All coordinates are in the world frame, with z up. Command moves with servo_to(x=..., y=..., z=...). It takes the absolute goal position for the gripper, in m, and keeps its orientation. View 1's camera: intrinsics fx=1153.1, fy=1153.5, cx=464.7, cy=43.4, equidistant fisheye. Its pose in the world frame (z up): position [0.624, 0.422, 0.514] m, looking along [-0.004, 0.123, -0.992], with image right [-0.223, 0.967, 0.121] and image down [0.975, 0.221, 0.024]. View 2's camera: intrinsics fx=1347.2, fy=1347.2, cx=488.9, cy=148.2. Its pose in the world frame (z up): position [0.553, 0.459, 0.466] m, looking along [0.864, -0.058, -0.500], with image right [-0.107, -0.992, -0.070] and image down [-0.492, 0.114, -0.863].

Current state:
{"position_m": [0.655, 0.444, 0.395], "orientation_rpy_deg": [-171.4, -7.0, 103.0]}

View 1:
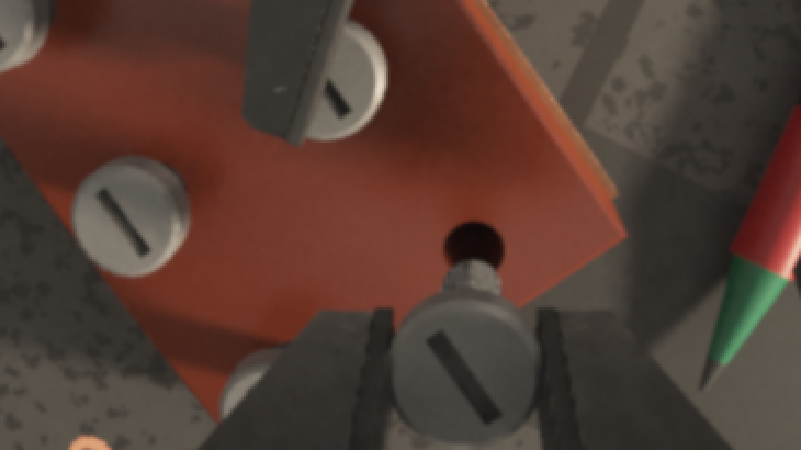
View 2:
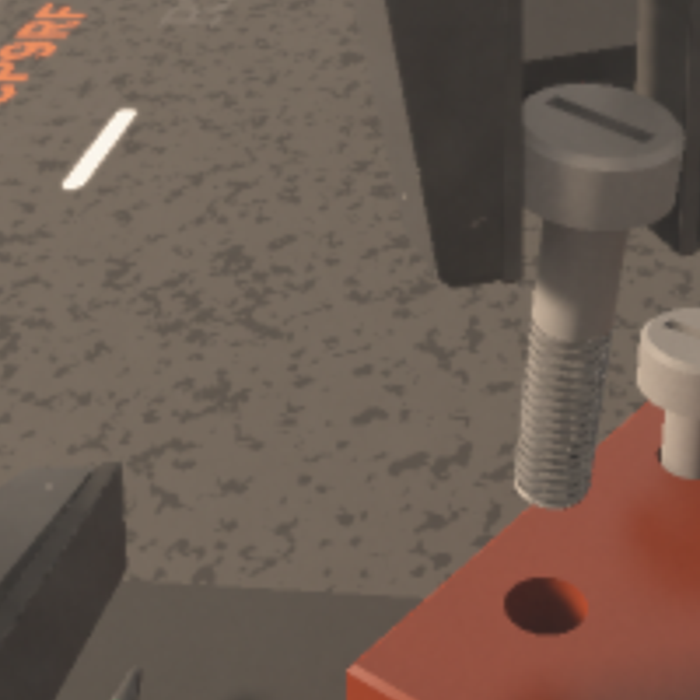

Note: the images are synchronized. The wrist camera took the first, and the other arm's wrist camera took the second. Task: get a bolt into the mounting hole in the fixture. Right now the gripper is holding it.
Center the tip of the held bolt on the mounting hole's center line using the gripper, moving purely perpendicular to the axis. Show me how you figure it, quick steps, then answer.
Now at [0.655, 0.444, 0.395]
Move by [-0.001, 0.000, 0.000]
x: 0.655 - 0.001 = 0.654
y: 0.444 + 0.000 = 0.444
z: 0.395 + 0.000 = 0.395
Final answer: servo_to(x=0.654, y=0.444, z=0.395)
